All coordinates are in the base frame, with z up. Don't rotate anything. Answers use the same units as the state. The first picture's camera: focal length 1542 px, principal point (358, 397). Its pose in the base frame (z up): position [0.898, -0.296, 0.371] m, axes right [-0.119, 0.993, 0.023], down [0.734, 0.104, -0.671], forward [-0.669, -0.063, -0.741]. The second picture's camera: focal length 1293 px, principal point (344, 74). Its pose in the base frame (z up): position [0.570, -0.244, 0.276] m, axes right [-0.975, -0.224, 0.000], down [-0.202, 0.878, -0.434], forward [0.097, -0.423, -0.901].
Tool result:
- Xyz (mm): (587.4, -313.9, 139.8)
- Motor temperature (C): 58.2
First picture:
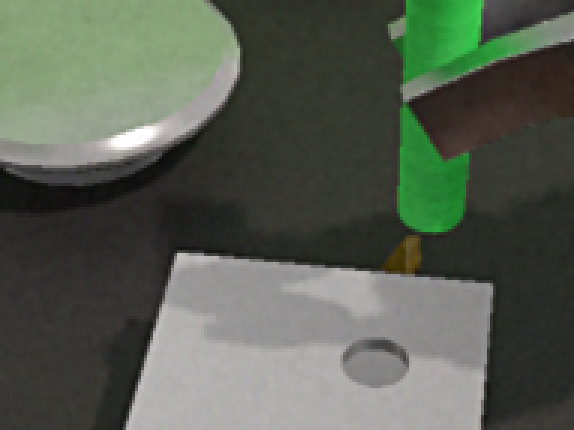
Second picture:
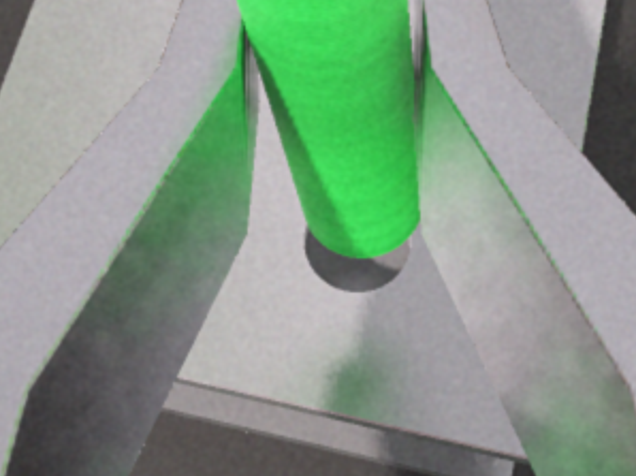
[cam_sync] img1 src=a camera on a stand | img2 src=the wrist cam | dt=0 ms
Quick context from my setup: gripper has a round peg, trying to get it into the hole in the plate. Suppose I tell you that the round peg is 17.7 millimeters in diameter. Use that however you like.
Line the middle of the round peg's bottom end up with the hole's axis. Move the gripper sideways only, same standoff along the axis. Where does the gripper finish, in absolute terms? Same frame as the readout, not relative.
(590.7, -326.8, 139.8)
